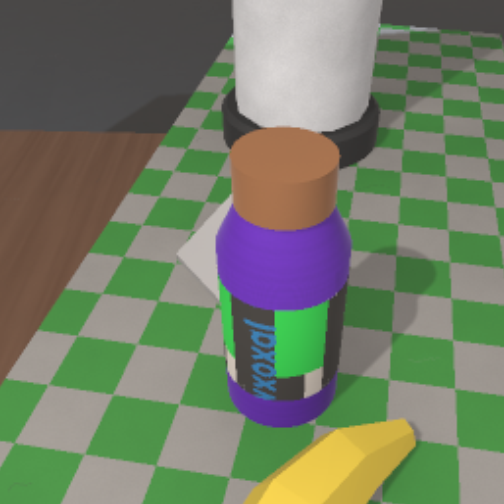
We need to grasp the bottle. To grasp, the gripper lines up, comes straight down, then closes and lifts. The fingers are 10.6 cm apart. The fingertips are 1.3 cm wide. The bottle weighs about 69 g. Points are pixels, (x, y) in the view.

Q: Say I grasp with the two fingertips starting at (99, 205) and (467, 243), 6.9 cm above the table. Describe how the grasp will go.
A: It's held firmly, and lifts cleanly.
